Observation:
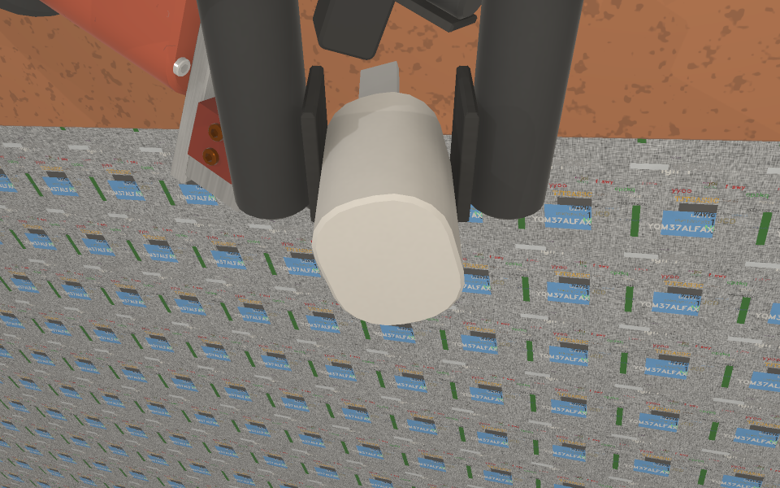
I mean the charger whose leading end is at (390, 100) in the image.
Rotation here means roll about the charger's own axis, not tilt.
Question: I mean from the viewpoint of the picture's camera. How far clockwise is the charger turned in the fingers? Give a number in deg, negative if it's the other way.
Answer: -16

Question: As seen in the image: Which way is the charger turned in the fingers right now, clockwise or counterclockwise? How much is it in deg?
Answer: 16° counterclockwise
